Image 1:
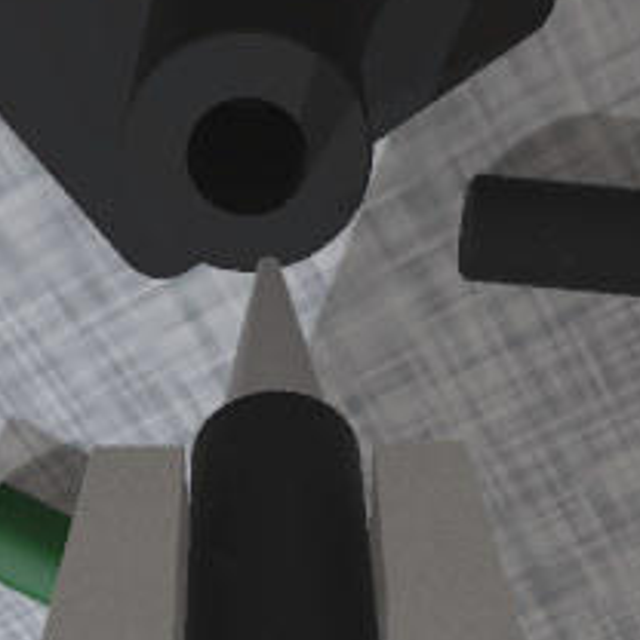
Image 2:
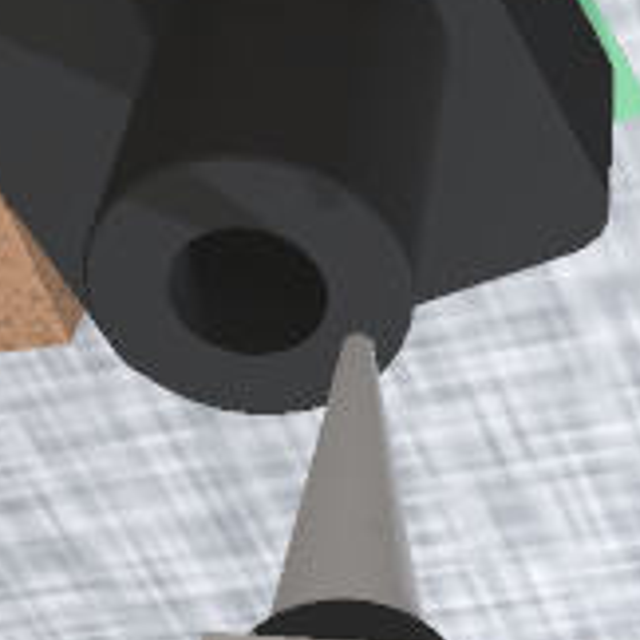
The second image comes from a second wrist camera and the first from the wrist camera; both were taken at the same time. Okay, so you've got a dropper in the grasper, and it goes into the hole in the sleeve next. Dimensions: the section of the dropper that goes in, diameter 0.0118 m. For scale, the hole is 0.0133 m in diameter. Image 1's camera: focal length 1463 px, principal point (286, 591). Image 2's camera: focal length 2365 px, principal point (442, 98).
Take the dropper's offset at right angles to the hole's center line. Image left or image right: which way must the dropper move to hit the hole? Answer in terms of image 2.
Image left

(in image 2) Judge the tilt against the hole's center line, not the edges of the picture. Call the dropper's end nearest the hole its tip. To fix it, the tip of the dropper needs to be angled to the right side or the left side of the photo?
It needs to be angled to the right side.

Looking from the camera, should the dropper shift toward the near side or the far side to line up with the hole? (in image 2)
Far side
